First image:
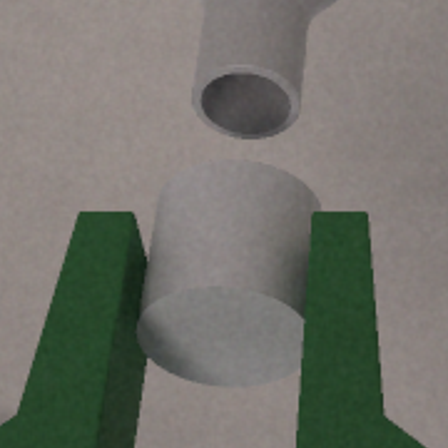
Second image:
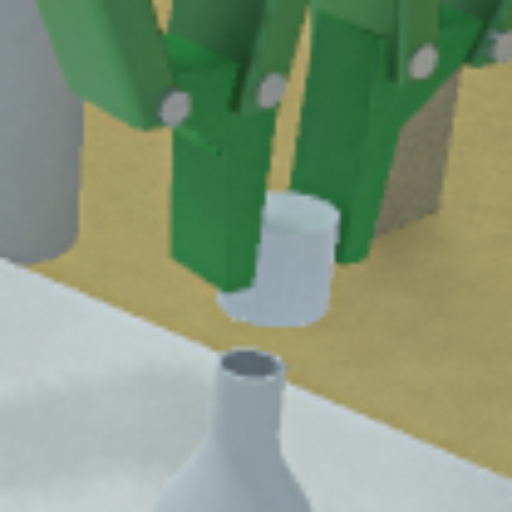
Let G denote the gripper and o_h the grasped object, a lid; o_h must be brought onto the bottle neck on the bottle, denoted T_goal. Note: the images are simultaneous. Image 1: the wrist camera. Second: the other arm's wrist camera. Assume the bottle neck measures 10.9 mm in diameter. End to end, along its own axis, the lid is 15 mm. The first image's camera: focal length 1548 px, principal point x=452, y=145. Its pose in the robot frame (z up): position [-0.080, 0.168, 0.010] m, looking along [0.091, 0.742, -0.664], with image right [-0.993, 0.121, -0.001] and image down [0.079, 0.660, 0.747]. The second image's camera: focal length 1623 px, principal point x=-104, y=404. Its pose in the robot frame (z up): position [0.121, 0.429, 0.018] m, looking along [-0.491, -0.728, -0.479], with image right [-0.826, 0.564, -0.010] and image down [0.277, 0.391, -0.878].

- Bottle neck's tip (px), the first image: x=245, y=104
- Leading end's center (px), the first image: x=240, y=211
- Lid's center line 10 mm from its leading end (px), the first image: x=230, y=295
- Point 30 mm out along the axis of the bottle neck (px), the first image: x=214, y=356
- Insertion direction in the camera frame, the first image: [0.00, -0.75, 0.66]
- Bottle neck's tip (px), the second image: x=250, y=364
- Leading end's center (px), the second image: x=271, y=305
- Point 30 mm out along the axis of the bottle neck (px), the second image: x=270, y=179
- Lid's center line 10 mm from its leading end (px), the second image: x=278, y=243
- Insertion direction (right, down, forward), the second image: [0.01, 0.88, 0.48]
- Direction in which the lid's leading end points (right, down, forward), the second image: [0.01, 0.88, 0.48]
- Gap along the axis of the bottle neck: 11 mm
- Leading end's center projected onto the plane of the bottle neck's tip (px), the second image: x=264, y=371
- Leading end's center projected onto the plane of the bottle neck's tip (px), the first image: x=250, y=125
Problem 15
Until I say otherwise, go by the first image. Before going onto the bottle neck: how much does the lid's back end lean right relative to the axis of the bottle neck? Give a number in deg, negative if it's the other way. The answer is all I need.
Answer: 0.0
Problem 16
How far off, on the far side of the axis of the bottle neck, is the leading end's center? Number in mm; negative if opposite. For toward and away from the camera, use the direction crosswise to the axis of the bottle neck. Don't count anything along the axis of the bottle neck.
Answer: 3
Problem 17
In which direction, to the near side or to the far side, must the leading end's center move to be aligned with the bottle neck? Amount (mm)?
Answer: Near side, 3 mm
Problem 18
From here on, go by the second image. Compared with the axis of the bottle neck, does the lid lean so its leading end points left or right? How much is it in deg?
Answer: 0.0°
